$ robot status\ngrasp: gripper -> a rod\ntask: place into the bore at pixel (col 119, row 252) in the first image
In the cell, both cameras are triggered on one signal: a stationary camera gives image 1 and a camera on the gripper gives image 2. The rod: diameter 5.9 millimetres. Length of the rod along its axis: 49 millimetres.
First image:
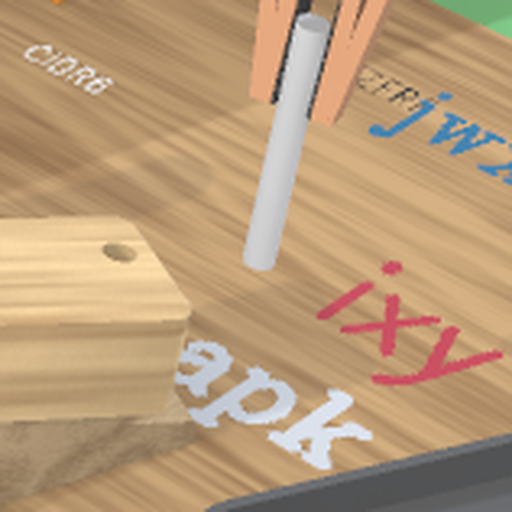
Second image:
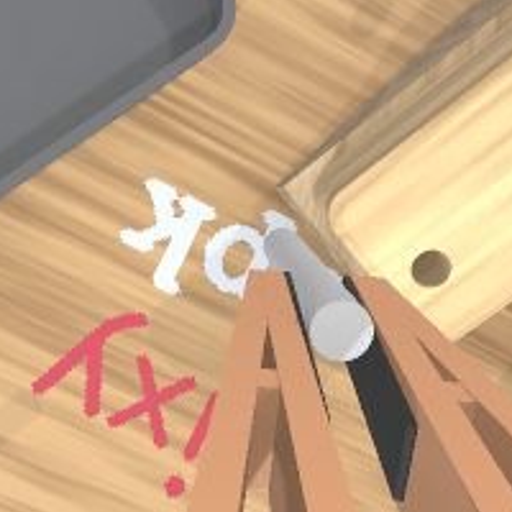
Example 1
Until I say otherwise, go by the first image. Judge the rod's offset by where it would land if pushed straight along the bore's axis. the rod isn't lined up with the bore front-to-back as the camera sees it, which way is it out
forward, toward the camera

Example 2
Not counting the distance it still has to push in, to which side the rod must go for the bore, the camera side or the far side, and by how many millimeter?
To the far side, 11.6 mm.

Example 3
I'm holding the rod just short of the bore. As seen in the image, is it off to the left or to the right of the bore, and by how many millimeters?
To the right, 24.8 mm

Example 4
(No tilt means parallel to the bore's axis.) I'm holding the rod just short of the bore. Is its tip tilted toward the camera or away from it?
Away from the camera.
